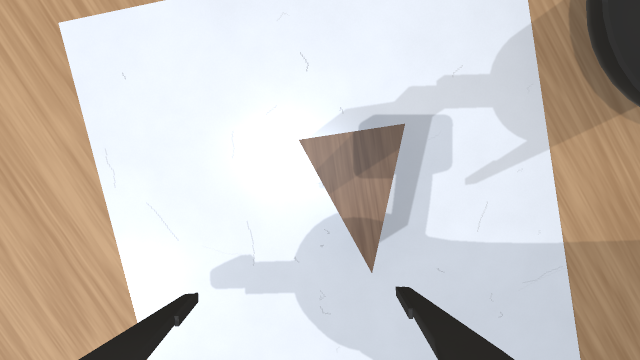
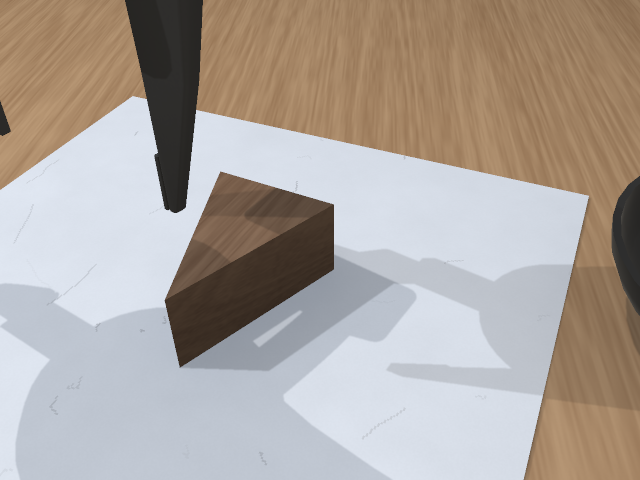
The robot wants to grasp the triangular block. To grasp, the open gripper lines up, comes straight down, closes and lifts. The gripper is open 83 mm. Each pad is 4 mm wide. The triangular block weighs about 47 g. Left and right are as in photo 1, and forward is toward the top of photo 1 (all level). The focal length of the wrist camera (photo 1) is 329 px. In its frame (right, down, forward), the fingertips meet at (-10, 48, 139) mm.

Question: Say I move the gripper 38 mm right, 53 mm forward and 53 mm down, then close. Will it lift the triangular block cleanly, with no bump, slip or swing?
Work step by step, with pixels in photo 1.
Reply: Open fingertips: (295, 165) and (440, 160)
Their height above the table: 21 mm
Way in: clear.
The fingers overlap it by 15 mm from their tips.
Width at the pads: 43 mm
Once gripped, the pads press on it about 20° from head-on.
Weight: about 47 g
Center of mass: (354, 177), 9 mm horizontally from the middle of where it's gripped
The pads can hold that.
Answer: Yes.
